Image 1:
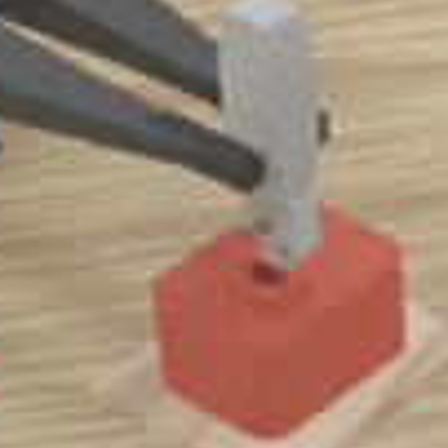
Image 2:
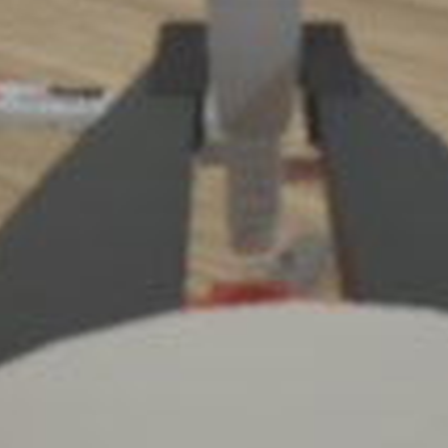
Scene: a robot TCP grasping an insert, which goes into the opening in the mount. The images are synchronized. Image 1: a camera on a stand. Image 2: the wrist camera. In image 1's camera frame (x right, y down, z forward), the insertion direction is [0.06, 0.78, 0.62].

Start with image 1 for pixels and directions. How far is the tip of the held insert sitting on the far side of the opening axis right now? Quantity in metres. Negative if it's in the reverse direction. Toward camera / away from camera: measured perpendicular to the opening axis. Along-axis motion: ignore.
-0.0048

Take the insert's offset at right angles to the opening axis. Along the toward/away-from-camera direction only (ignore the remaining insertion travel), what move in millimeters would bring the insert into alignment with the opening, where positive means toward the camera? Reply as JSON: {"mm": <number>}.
{"mm": -4.8}
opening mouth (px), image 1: (267, 271)
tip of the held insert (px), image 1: (284, 257)
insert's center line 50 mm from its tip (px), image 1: (267, 66)
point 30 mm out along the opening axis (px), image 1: (257, 160)
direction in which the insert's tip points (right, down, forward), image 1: [0.06, 0.78, 0.62]
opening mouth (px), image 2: (250, 304)
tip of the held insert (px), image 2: (252, 240)
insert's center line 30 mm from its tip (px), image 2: (252, 47)
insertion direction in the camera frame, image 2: [0.00, 0.98, 0.21]
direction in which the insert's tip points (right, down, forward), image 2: [0.00, 0.98, 0.21]
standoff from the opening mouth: 0.0069 m
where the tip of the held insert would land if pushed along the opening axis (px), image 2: (252, 282)
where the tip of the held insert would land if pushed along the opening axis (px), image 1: (286, 282)

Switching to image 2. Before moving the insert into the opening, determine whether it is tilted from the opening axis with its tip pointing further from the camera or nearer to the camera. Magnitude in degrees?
0°
